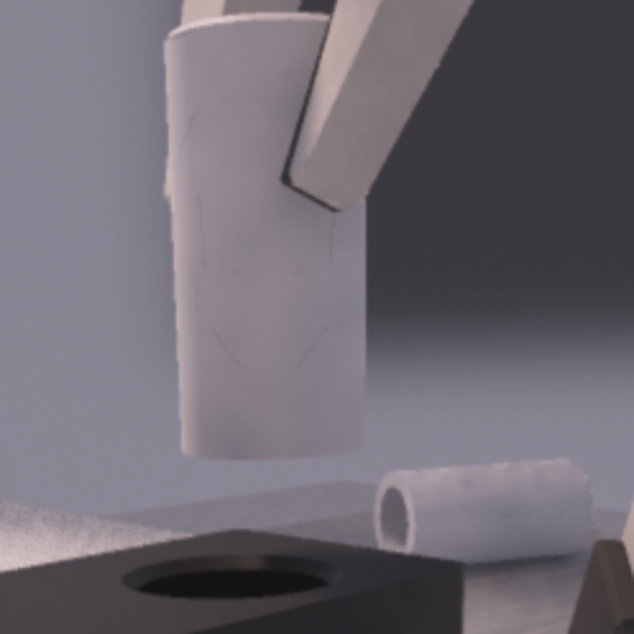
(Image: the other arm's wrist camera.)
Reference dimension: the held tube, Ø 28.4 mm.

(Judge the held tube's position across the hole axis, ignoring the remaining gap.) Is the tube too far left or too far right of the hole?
right
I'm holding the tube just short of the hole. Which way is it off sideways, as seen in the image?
Right.
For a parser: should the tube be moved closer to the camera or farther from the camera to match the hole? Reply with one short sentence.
It should be moved closer to the camera.
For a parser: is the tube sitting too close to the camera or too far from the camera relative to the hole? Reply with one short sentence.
It is too far from the camera.
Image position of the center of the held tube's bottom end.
(273, 449)
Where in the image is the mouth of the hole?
(232, 575)
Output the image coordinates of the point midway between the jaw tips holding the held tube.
(253, 206)
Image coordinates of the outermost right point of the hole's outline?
(329, 572)
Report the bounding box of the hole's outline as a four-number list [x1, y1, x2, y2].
[134, 556, 329, 596]
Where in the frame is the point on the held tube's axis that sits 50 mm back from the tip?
(266, 92)
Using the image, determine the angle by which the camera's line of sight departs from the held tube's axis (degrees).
84.0 deg
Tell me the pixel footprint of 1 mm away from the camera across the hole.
1.3
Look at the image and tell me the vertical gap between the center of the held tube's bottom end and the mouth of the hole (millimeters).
17.5 mm
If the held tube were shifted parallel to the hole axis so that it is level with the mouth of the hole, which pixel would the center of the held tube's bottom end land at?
(275, 560)
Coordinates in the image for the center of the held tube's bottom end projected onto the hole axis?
(228, 458)
